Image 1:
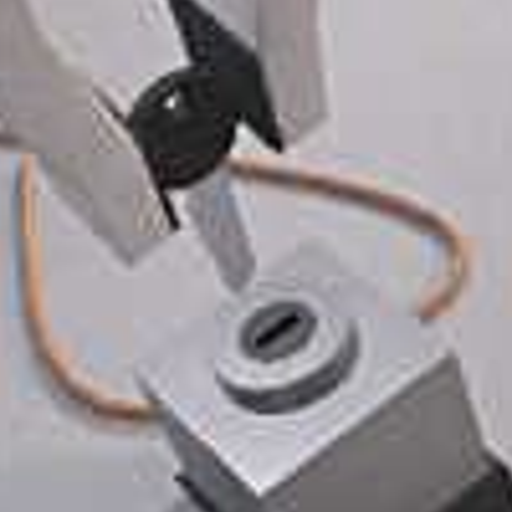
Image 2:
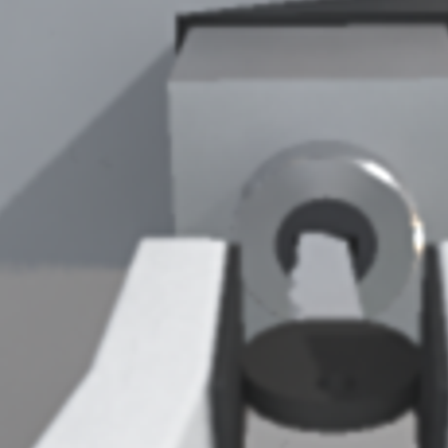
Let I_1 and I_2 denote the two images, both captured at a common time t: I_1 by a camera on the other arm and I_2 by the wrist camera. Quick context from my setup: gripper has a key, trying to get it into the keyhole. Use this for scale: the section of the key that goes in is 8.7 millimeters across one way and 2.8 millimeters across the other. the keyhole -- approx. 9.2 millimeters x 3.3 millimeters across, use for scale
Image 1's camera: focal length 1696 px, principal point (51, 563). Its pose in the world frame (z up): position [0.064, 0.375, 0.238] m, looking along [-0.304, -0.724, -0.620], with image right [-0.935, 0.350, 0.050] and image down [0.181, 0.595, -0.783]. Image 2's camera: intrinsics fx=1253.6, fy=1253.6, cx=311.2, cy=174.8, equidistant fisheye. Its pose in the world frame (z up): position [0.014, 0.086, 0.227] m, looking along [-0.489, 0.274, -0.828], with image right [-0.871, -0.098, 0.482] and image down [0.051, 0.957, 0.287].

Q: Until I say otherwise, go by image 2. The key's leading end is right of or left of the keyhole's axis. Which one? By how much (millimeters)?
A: left, 2.0 mm
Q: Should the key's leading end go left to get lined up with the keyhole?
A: no
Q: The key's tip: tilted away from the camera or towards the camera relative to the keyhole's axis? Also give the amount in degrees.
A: towards, 0.3°
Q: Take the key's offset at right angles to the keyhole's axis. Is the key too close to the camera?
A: Yes.
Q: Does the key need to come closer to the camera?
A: No.
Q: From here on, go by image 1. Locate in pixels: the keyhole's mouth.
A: (277, 331)
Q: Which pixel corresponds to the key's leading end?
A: (237, 287)
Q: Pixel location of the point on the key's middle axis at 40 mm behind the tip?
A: (174, 108)
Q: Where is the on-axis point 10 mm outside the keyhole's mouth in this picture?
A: (260, 293)
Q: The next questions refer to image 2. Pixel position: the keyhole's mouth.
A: (326, 245)
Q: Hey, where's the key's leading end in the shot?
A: (311, 244)
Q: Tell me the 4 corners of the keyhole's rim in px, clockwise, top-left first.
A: (293, 235), (358, 234), (358, 256), (293, 257)
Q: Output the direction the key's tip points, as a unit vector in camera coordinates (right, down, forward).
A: [-0.06, -0.34, 0.94]
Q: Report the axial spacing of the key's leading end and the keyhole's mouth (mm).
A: 10.2 mm
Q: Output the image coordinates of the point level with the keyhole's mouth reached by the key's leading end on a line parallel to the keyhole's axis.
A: (311, 216)
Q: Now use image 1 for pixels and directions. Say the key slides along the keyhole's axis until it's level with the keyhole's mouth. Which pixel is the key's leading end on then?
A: (254, 326)
